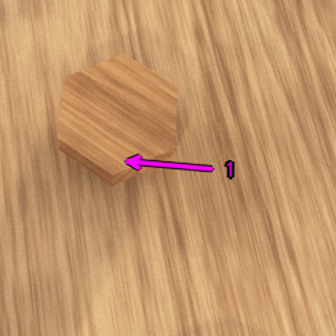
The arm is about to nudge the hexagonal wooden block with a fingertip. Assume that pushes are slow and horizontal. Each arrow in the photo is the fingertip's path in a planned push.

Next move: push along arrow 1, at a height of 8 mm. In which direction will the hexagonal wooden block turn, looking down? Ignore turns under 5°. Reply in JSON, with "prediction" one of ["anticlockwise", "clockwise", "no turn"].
{"prediction": "clockwise"}
